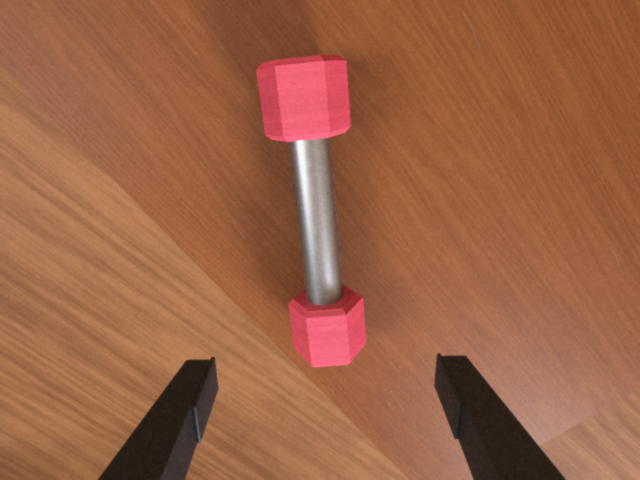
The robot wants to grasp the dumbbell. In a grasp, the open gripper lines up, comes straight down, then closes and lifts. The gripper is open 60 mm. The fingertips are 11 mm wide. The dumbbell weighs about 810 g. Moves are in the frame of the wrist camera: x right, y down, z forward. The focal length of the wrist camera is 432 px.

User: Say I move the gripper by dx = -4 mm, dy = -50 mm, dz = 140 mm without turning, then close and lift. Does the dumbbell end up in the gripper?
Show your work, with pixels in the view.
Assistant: Open fingertips: (265, 217) and (366, 215)
Their height above the table: 19 mm
Way in: clear.
The fingers overlap it by 14 mm from their tips.
Width at the pads: 24 mm
Once gripped, the pads press on it about 5° from head-on.
Weight: about 810 g
Center of mass: (317, 221), 2 mm horizontally from the middle of where it's gripped
The pads can hold that.
Answer: Yes.

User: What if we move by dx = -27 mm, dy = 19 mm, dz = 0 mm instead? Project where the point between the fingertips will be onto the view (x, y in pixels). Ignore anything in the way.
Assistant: (227, 441)

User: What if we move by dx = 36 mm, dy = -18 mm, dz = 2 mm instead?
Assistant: (455, 305)
